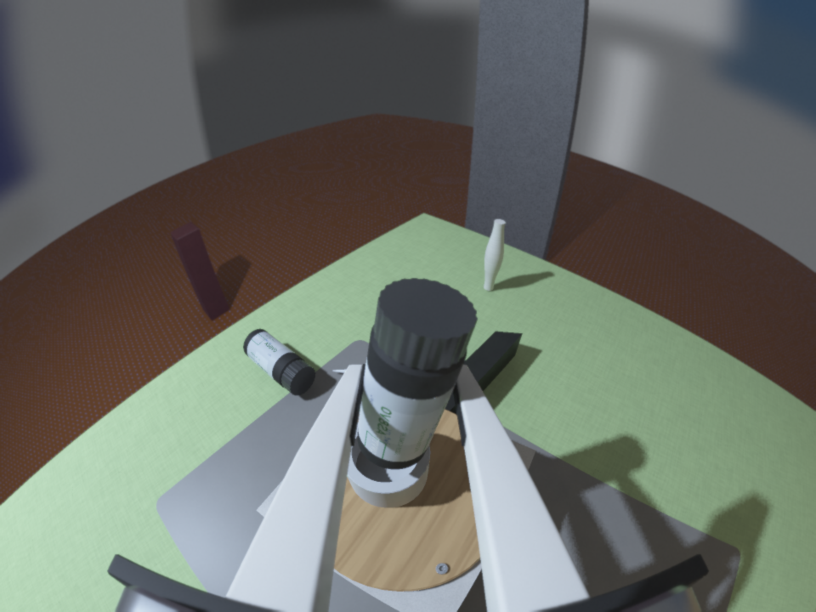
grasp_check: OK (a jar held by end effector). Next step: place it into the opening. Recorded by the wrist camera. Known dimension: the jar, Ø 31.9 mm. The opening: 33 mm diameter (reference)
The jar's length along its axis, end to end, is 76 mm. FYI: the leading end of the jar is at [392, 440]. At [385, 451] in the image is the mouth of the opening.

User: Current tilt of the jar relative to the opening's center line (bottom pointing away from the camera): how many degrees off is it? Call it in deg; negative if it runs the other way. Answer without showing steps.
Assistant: -4

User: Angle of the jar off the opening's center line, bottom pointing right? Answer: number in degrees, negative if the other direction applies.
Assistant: -11

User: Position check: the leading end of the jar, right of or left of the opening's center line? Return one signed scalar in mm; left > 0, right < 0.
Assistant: -4

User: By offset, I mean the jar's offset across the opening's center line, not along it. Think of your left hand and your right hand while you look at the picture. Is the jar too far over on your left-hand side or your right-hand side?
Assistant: It's too far over on the right-hand side.
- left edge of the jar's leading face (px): [361, 440]
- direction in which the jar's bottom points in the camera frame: [-0.17, 0.80, 0.57]
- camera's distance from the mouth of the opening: 16.8 cm
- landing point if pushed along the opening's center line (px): [393, 451]
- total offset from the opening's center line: 4 mm
